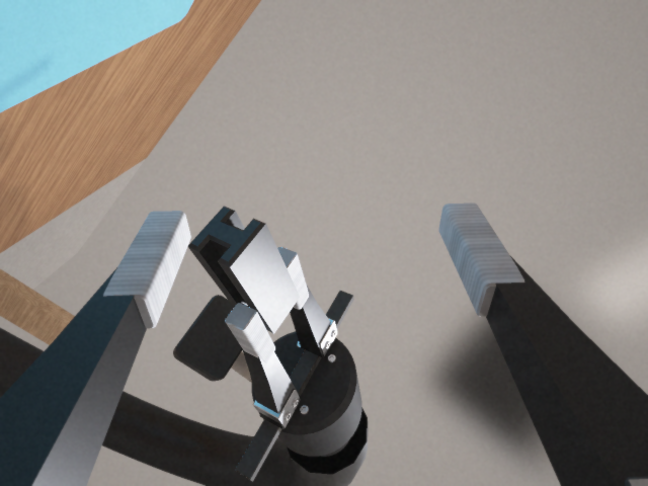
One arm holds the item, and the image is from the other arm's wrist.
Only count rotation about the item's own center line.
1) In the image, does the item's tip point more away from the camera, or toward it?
toward

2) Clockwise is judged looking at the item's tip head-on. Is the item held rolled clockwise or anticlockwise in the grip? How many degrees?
clockwise, 4.1 degrees

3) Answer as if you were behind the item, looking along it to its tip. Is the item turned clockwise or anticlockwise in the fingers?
anticlockwise

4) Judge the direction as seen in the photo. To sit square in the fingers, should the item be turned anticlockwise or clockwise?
anticlockwise
